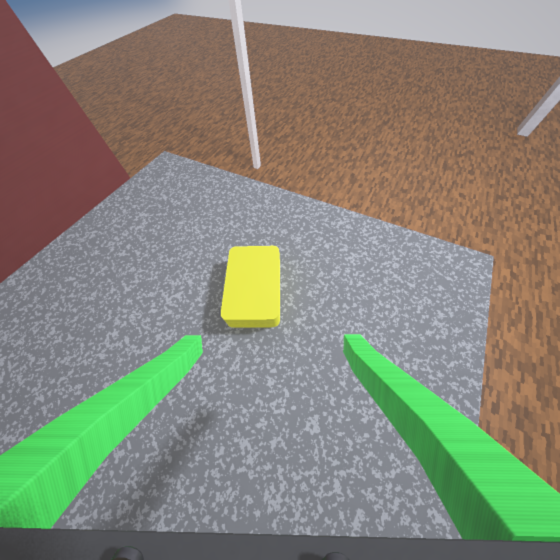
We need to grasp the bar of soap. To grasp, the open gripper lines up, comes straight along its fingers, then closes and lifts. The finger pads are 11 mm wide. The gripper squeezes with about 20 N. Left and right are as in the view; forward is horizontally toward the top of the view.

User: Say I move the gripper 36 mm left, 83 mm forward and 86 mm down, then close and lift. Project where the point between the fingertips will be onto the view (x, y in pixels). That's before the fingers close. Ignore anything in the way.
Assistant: (245, 286)

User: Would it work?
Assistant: Yes.
